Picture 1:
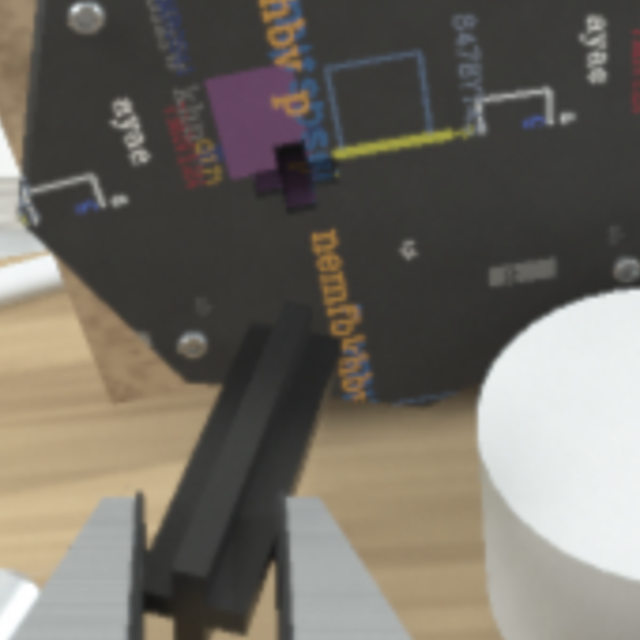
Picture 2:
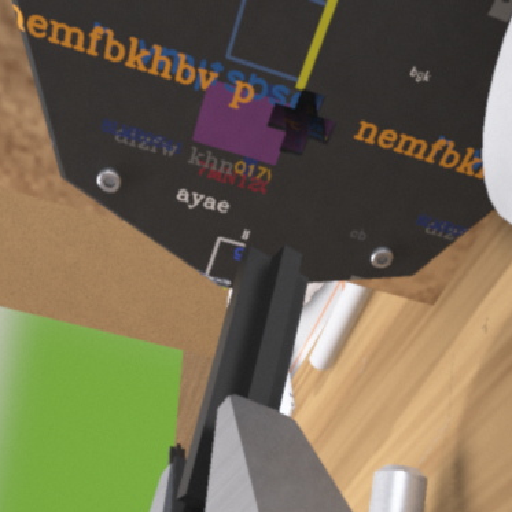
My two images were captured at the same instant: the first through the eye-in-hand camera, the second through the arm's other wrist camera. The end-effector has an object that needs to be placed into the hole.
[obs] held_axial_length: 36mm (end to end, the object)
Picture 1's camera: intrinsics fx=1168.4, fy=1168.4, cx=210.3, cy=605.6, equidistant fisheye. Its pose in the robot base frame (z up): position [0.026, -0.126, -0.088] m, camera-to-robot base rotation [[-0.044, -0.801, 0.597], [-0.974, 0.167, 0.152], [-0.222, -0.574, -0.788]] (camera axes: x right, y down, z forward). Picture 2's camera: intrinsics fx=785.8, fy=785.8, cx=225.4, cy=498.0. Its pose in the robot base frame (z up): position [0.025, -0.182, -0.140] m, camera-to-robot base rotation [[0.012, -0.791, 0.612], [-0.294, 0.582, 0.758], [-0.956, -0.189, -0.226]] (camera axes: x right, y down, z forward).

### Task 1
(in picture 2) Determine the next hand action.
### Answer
Tilt the object's tail end 14° right and 13° closer to the camera, pivoting on its tip. Twist it 13° counterclockwise, as seen from its tail end. Shift the object 5.3 mm right and 0.6 mm closer to the camera. Then guide it straight in.
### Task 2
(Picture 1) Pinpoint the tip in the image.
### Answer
(296, 340)
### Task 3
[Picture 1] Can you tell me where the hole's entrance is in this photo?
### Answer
(295, 178)
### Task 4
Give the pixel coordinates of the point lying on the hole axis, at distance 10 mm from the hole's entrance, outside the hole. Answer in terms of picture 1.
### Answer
(304, 222)
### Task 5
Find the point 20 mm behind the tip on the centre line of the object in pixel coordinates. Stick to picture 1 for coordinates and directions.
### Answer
(243, 473)
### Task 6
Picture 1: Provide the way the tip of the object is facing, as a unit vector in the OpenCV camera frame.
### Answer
[0.28, -0.74, 0.61]
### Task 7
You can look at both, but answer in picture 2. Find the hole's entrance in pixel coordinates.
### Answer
(301, 124)
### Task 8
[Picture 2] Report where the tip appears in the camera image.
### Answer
(275, 267)
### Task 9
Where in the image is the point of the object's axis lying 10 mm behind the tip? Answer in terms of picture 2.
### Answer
(260, 328)
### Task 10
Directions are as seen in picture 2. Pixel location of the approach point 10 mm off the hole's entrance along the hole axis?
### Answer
(304, 156)
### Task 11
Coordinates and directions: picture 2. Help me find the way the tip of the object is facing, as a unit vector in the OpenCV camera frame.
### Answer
[0.22, -0.90, 0.38]
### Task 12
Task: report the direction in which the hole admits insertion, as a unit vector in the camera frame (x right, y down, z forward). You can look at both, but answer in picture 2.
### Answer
[0.01, -0.79, 0.61]
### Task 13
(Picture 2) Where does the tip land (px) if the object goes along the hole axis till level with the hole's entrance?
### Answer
(269, 131)
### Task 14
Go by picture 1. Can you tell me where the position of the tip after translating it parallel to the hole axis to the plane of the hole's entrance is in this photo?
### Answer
(267, 152)
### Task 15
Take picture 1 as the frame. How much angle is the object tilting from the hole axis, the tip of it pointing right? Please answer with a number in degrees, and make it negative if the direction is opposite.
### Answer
+18
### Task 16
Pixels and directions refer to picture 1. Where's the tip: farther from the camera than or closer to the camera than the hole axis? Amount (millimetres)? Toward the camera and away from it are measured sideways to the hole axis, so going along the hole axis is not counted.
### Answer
4.5 mm closer
